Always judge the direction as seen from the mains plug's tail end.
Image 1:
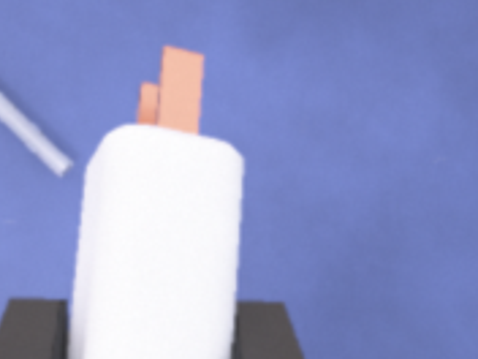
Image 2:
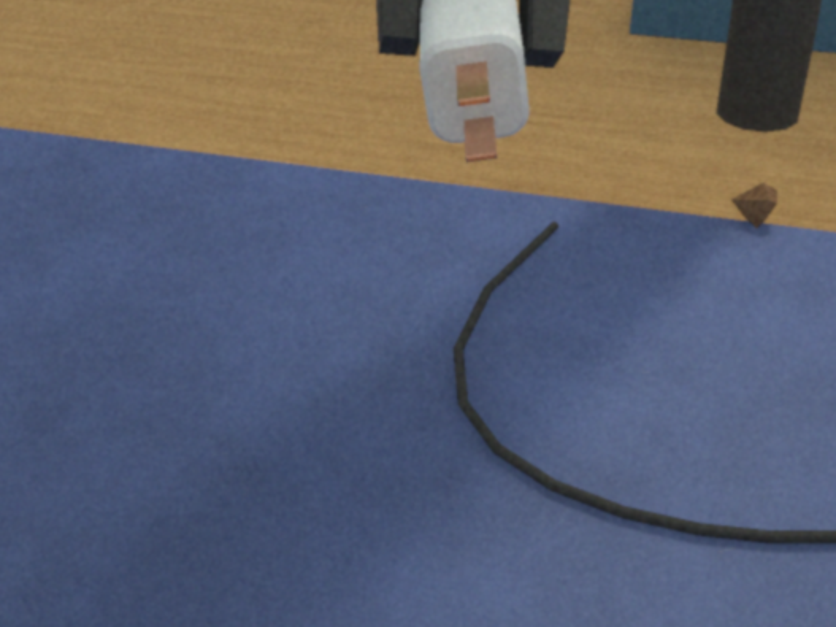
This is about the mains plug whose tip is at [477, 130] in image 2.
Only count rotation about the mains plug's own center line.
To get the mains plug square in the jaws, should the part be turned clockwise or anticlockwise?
anticlockwise
